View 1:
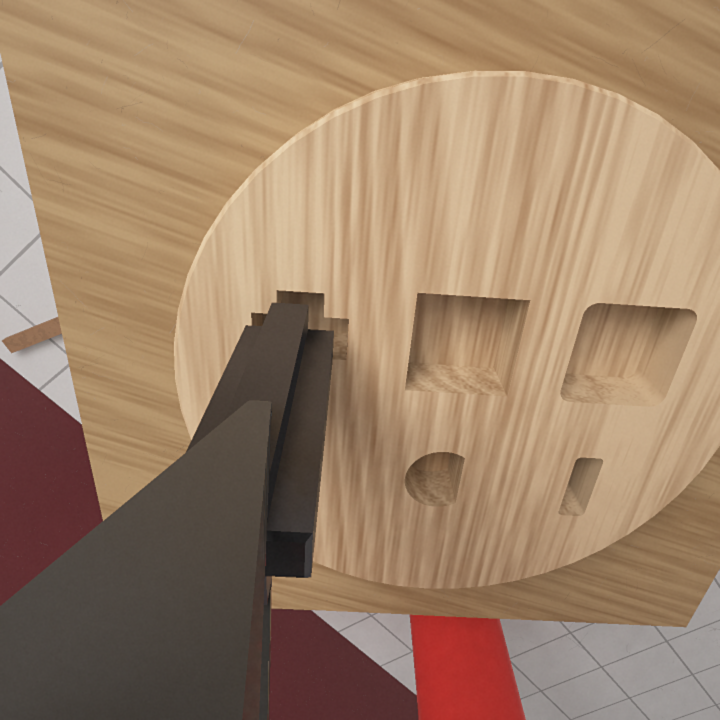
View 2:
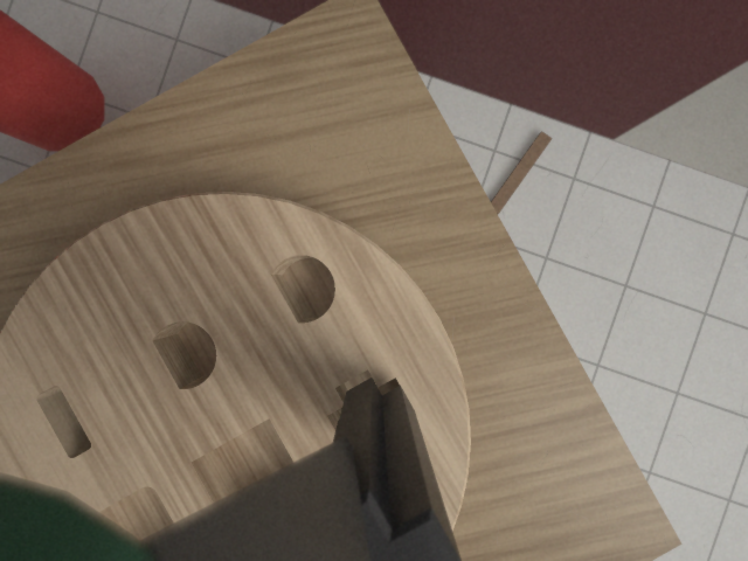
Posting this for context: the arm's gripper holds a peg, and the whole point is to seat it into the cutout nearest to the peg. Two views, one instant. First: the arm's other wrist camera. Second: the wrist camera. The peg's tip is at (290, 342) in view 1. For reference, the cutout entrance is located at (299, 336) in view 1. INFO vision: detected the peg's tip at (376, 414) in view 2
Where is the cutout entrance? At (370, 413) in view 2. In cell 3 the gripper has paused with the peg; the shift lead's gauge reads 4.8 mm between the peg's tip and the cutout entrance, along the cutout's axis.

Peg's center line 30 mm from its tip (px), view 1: (277, 391)
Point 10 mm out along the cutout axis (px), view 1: (296, 350)
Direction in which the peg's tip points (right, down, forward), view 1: [0.00, -0.47, 0.88]
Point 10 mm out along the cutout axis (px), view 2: (370, 421)
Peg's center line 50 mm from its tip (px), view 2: (377, 477)
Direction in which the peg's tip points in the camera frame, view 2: [0.00, 0.00, 1.00]
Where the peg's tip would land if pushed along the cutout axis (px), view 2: (376, 410)
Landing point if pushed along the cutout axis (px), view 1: (292, 335)
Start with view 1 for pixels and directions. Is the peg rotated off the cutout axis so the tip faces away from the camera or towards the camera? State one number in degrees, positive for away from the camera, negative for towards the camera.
0
